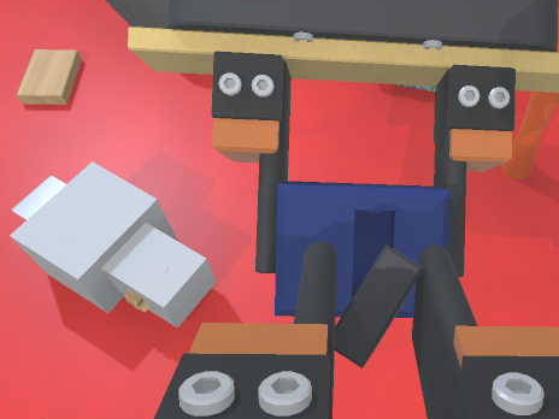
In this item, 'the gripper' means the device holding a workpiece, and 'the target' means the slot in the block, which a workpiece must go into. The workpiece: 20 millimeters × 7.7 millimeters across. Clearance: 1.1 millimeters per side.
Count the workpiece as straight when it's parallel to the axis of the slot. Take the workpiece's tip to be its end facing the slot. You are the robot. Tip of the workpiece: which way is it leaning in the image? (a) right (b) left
a
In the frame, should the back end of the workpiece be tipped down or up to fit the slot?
down
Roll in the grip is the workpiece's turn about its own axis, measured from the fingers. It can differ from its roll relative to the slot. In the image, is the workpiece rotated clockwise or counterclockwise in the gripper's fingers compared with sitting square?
clockwise
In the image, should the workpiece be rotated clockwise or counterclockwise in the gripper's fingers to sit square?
counterclockwise
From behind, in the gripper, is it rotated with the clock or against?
with
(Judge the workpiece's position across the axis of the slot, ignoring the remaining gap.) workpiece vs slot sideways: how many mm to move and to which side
0.8 mm, left
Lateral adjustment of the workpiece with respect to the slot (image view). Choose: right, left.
Left
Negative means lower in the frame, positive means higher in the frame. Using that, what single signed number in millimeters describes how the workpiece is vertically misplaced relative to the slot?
-5.6 mm
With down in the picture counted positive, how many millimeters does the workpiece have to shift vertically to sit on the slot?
-5.6 mm
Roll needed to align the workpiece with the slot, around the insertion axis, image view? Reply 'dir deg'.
ccw 30
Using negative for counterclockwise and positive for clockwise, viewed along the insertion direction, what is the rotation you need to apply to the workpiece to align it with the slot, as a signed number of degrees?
-30°
